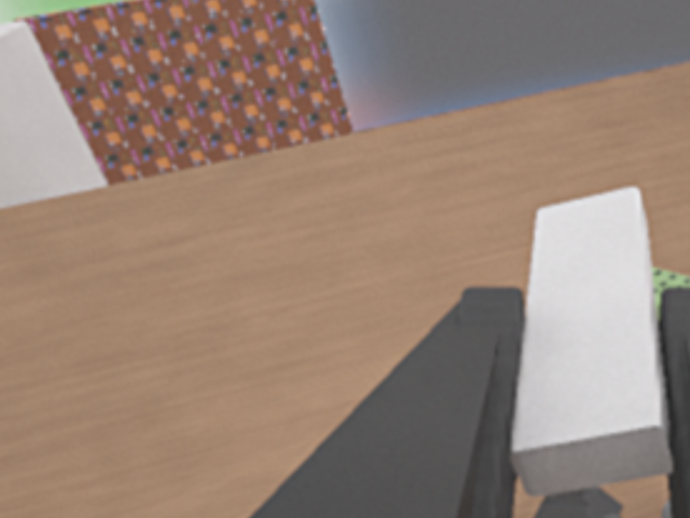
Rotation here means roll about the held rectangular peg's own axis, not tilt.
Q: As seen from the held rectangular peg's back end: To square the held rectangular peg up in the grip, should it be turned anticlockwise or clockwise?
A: Clockwise
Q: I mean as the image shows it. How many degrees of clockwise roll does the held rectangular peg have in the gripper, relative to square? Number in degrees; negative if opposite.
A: -15
